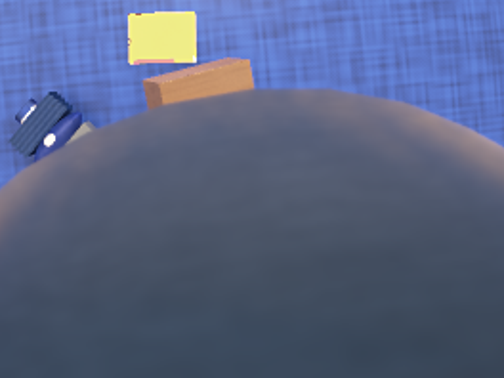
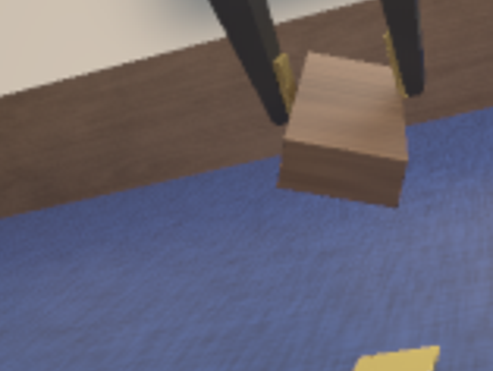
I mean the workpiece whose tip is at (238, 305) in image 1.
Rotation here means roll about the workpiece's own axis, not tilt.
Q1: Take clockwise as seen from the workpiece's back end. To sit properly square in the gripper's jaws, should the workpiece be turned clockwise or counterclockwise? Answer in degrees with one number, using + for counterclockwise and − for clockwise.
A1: -25
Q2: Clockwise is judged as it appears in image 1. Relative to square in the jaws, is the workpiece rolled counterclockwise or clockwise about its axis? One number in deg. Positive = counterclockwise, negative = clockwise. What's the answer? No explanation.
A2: 25
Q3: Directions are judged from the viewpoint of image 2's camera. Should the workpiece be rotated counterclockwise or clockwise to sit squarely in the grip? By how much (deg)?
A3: Counterclockwise, 25 deg
